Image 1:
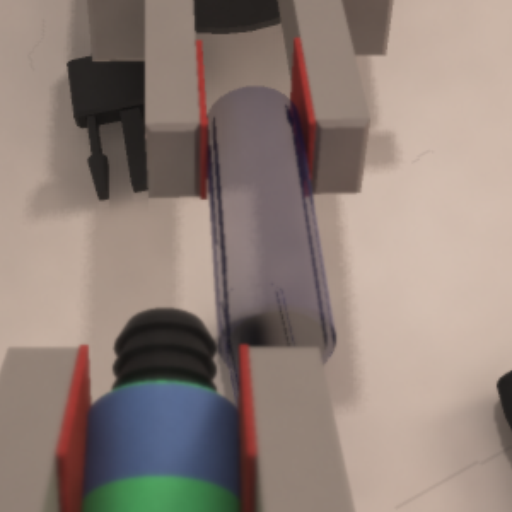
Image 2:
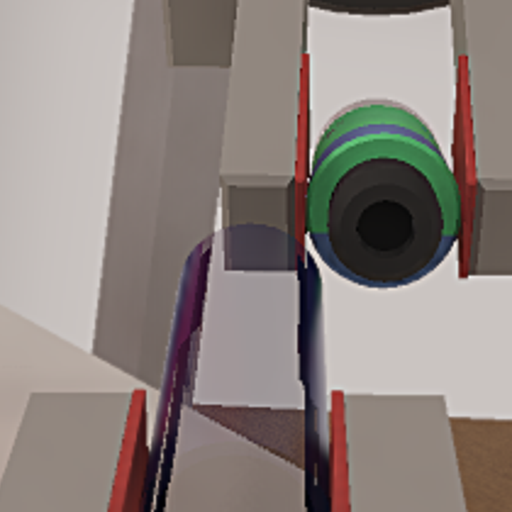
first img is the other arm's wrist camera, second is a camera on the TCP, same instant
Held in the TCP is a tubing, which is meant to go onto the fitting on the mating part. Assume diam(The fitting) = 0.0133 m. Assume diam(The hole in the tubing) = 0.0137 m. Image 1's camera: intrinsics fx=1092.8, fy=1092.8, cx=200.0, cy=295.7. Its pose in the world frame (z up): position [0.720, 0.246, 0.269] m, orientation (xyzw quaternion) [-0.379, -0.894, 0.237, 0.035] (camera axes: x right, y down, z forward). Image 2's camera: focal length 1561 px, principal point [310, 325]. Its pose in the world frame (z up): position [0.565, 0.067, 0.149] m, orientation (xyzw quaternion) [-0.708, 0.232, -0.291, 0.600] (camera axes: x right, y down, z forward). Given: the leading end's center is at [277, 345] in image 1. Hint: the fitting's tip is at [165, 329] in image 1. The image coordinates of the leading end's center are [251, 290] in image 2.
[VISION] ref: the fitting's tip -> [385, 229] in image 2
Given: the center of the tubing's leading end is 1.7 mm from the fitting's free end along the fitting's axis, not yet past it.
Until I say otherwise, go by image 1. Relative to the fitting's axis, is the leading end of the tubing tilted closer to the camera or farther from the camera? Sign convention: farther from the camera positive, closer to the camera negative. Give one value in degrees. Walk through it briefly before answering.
Leading end at [277, 345]
50 mm back along its center line: [252, 126]
If it were straight, that would be at [265, 80]
The difference has a component of 41.9 px farther from the camera
At about 4.23 px/mm, that's 41.9 / 4.23 = 9.9 mm
Its rear end leans asin(9.9 / 50) = 11° that way, so its leading end points closer to the camera
=> -11

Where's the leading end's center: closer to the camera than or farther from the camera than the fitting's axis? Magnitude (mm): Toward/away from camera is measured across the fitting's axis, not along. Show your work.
Leading end at [277, 345], fitting at [165, 329]
Gap along the axis ≈ 1.7 mm
Pushed straight on, it lands at [277, 356]
Its miss has a component of 28.1 px farther from the camera
Scale that way ≈ 3.89 px/mm
Offset = 28.1 / 3.89 = 7.2 mm
=> 7.2 mm farther

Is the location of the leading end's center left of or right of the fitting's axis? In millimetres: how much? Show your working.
Leading end at [277, 345], fitting at [165, 329]
Gap along the axis ≈ 1.7 mm
Pushed straight on, it lands at [277, 356]
Its miss has a component of 111.7 px right
Scale that way ≈ 7.52 px/mm
Offset = 111.7 / 7.52 = 14.9 mm
=> 14.9 mm right
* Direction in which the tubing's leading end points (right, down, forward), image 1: [0.03, 0.71, -0.71]
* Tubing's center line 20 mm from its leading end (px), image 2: [245, 367]
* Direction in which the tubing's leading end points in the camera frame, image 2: [-0.01, -0.41, 0.91]
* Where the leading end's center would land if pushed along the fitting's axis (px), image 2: [251, 287]

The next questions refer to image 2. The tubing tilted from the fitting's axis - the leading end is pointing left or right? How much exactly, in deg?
2° left

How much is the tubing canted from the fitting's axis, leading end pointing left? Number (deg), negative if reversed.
2

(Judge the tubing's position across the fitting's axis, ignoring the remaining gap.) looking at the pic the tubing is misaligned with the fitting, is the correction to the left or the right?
to the right

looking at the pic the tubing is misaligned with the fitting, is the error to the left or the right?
to the left
